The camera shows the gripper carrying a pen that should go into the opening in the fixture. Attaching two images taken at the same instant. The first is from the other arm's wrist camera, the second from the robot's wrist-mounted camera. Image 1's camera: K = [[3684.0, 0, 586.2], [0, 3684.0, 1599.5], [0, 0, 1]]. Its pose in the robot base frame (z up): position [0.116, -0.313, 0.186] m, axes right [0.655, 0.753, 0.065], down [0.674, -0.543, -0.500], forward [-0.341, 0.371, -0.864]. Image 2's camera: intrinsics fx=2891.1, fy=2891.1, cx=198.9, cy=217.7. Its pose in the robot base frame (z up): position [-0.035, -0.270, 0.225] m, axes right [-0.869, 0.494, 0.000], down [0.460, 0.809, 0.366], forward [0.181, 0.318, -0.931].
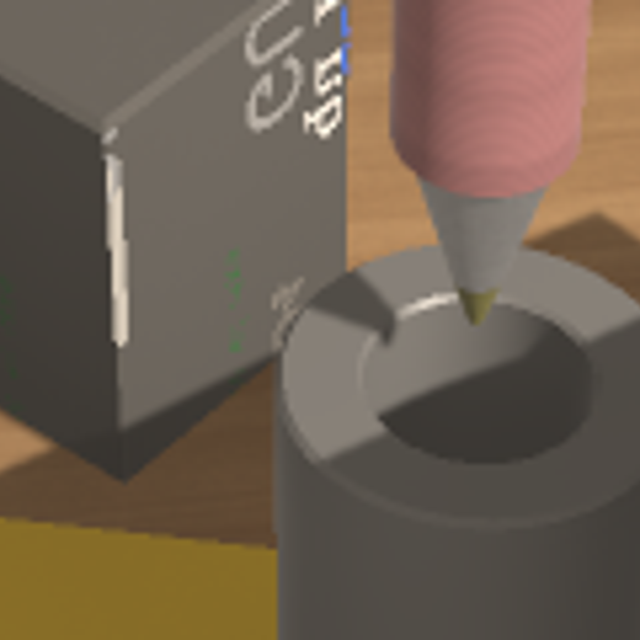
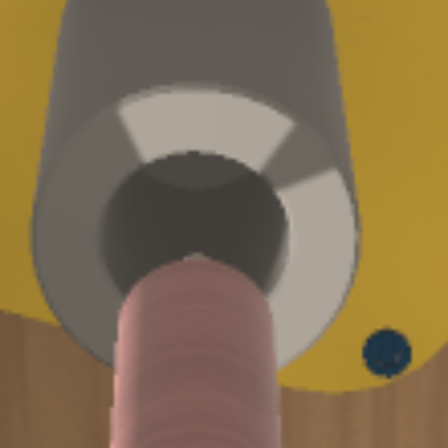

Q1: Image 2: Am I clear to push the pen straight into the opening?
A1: Yes. It's lined up and straight, so guide it straight in.
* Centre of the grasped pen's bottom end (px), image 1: (475, 318)
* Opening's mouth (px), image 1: (479, 376)
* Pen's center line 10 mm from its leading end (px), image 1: (483, 158)
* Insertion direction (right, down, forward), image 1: [-0.06, 0.50, 0.86]
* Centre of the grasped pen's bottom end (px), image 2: (196, 259)
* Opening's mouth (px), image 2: (195, 241)
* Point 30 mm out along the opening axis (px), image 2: (195, 441)
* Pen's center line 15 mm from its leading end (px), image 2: (196, 355)
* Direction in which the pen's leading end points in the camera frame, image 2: [0.00, -0.37, 0.93]
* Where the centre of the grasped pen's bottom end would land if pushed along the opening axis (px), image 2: (196, 236)
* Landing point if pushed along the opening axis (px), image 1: (472, 377)
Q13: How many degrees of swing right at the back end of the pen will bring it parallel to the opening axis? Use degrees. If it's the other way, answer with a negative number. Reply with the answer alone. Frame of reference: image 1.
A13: 0
